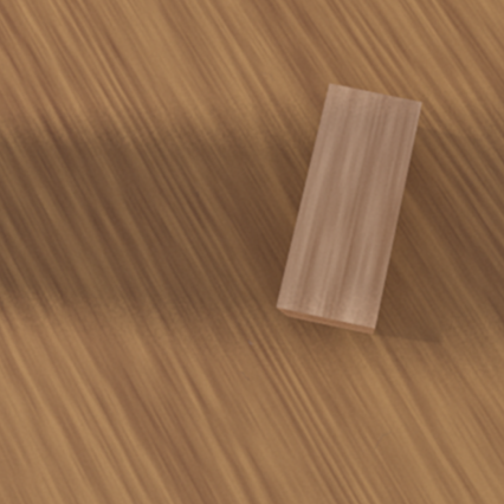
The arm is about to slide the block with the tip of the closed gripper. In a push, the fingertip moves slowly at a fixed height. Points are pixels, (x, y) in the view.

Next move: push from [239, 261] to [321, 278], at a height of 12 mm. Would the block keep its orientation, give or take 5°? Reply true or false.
false
